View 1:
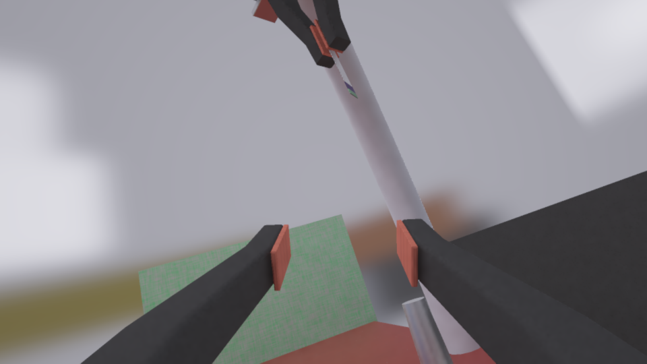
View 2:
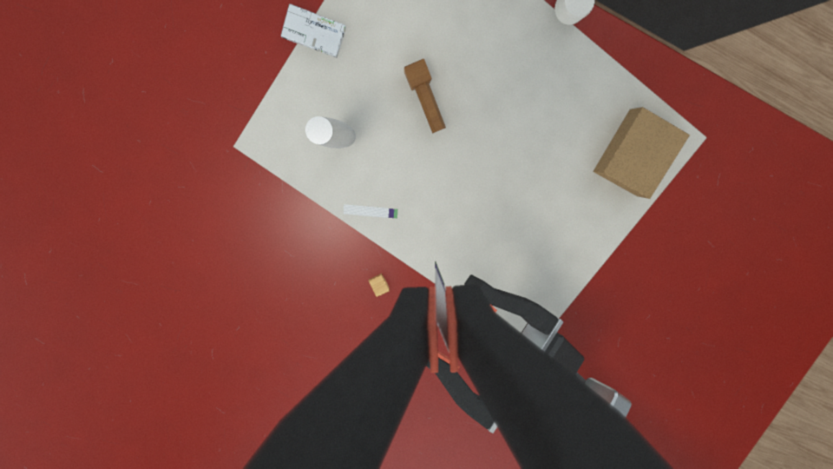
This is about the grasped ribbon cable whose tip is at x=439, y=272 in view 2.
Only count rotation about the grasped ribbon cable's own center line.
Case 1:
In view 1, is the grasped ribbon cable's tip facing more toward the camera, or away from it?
Toward
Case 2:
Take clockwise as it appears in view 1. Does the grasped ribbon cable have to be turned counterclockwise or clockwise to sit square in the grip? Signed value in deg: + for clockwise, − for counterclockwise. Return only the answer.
-18
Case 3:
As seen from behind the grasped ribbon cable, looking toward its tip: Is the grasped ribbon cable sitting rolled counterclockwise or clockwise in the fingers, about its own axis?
Counterclockwise
